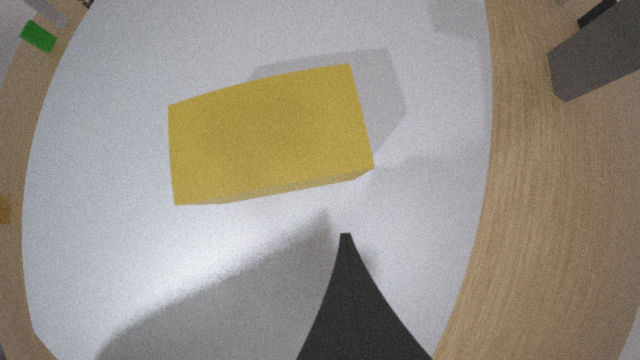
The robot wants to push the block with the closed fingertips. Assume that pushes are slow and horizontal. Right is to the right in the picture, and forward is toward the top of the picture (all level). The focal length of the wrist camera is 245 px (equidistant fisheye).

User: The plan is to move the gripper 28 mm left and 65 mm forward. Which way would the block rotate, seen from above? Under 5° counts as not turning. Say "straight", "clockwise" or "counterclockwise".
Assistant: counterclockwise

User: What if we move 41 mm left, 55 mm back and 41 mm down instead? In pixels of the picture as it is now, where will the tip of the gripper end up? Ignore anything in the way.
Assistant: (284, 301)
